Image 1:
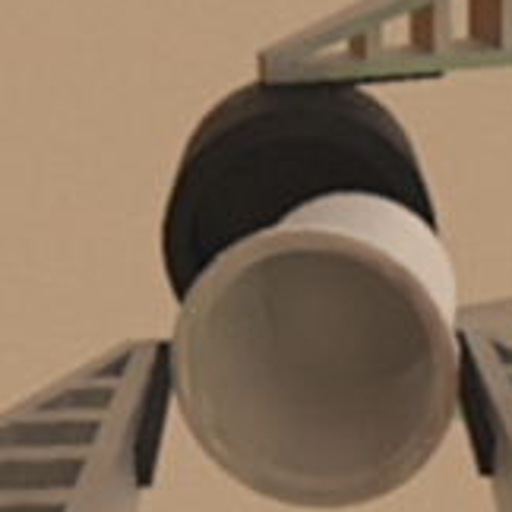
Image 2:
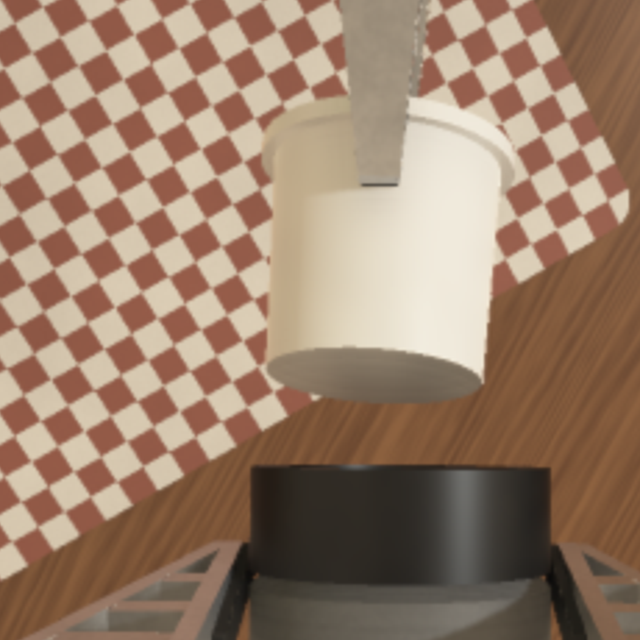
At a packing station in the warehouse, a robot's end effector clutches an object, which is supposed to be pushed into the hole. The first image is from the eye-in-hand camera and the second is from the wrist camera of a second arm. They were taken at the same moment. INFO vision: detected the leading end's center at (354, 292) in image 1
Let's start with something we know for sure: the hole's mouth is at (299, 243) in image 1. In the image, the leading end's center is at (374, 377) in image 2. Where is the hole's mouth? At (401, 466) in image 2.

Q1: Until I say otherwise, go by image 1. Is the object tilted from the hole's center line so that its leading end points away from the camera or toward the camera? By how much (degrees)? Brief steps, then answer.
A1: Leading end at (354, 292)
20 mm back along its center line: (322, 350)
If it were straight, that would be at (362, 360)
The difference has a component of 10.8 px toward the camera
At about 9.14 px/mm, that's 10.8 / 9.14 = 1.2 mm
Its rear end leans asin(1.2 / 20) = 3° that way, so its leading end points away from the camera
So: 3° away
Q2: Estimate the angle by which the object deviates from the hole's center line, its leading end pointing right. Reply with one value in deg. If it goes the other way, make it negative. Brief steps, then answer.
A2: Leading end at (354, 292)
20 mm back along its center line: (322, 350)
If it were straight, that would be at (362, 360)
The difference has a component of 38.9 px left
At about 9.8 px/mm, that's 38.9 / 9.8 = 4.0 mm
Its rear end leans asin(4.0 / 20) = 12° that way, so its leading end points right
So: 12
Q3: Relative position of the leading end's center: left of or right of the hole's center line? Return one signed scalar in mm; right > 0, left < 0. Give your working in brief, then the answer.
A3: Leading end at (354, 292), hole at (299, 243)
Gap along the axis ≈ 9.7 mm
Pushed straight in, it lands at (350, 265)
Its miss has a component of 49.8 px right
Scale that way ≈ 8.16 px/mm
Offset = 49.8 / 8.16 = 6.1 mm
So: 6.1
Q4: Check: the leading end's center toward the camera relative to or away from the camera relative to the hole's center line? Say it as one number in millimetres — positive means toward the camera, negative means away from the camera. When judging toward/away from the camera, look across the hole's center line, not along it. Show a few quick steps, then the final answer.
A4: Image 1: leading end at (354, 292), hole at (299, 243)
Image 2: leading end at (374, 377), hole at (401, 466)
Let g be the gap along the axis, d the offset away from image 1's camera, and s the offset to the right in image 1
s ≈ 6.1 mm
In image 1 it looks 5.8 mm out along the axis: 0.31 g + 0.95 d - 0.06 s = 5.8
In image 2 it looks 9.6 mm out along the axis: 1.0 g - 0.02 s = 9.6
Solving: g = 9.7 mm, d = 3.3 mm
So: -3.3
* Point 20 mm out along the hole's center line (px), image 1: (300, 300)
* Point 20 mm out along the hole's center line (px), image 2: (402, 291)
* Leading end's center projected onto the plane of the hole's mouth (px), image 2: (373, 467)
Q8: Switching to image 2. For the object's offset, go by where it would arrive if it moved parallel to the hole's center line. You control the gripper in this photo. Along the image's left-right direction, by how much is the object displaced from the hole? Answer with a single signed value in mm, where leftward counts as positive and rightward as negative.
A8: +3.1 mm
